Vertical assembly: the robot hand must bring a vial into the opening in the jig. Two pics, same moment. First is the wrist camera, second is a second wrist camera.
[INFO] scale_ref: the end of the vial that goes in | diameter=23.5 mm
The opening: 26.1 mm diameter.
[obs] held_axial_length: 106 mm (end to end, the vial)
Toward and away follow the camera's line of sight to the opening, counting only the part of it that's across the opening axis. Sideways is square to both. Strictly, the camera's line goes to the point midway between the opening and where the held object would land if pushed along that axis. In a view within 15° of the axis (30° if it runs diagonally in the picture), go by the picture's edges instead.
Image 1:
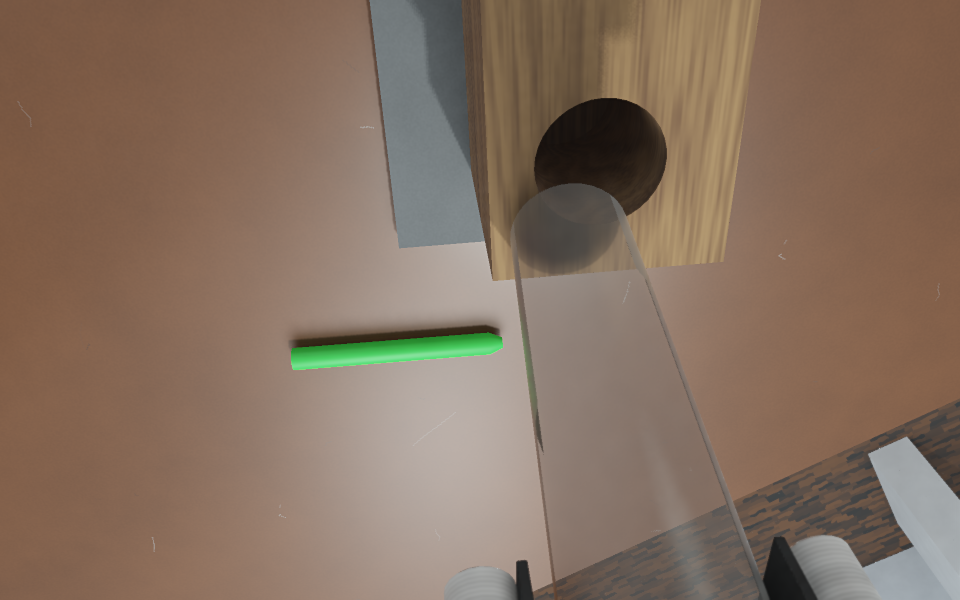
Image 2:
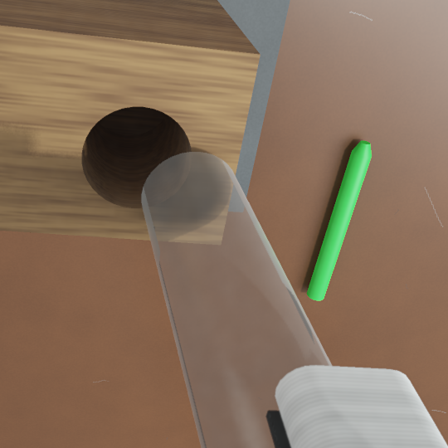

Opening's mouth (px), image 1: [600, 164]
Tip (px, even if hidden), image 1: [568, 233]
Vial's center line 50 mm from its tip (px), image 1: [612, 413]
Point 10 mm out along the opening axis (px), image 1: [612, 184]
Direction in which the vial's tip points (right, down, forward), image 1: [-0.03, -0.60, 0.80]
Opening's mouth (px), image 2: [137, 159]
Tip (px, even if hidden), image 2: [189, 193]
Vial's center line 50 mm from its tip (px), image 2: [243, 338]
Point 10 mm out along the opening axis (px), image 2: [139, 178]
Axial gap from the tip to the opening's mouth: 2.5 mm
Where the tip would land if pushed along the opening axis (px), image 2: [187, 188]
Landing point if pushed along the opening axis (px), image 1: [566, 228]
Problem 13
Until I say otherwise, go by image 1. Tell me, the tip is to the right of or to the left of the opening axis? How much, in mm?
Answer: Left, 11.5 mm
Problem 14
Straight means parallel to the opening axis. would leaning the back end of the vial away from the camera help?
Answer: no
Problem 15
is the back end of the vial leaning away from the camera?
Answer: yes
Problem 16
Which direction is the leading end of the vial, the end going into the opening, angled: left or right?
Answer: right
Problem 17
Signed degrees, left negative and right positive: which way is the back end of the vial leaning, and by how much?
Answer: -4.8°
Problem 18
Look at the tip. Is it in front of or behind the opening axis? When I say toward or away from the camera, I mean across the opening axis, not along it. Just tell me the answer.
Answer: Behind
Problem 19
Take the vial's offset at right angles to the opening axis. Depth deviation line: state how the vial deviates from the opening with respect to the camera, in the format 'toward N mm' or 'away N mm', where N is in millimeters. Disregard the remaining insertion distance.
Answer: away 9.2 mm
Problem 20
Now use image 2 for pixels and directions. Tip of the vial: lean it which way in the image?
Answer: Right
